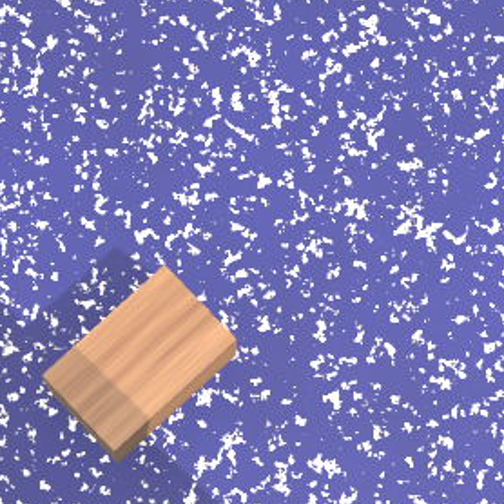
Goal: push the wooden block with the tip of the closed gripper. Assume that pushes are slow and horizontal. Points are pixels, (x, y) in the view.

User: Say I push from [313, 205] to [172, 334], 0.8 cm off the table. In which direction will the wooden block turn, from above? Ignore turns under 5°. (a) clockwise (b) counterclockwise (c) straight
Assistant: c
